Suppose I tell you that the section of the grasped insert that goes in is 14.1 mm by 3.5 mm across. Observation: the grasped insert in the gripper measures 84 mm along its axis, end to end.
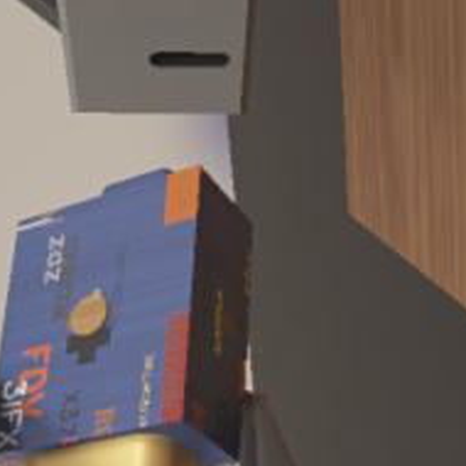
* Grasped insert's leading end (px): [138, 182]
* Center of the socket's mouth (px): [189, 59]
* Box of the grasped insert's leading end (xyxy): [100, 166, 177, 197]
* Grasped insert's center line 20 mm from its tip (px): [128, 284]
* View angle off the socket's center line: 47.3°
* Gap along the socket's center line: 26.8 mm
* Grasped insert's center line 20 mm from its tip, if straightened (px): [136, 284]
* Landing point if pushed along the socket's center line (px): [141, 59]
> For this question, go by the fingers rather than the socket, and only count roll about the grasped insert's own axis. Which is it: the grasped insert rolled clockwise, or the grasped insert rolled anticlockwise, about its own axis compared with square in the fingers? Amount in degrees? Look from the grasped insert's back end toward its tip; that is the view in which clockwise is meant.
Anticlockwise, 30.9°
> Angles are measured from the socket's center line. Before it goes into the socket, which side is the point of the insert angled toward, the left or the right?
It's angled toward the right.
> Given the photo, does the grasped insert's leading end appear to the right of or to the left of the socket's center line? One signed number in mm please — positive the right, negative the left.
-8.5
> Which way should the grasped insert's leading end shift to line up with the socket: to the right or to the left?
Right
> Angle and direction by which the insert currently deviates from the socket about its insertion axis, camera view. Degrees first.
30.9° counterclockwise
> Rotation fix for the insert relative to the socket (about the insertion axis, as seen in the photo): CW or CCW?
CW
